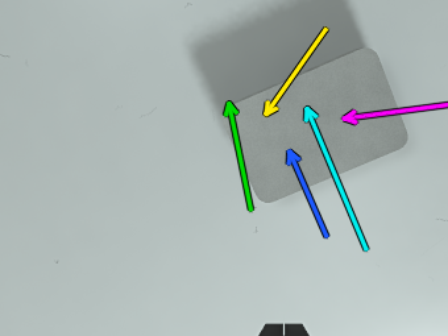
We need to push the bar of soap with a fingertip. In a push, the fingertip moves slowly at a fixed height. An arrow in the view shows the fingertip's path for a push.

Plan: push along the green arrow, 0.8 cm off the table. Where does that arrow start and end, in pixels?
From (250, 209) to (229, 103)

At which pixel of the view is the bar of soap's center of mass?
(314, 124)

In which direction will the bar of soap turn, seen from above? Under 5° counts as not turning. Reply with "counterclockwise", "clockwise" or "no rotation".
clockwise
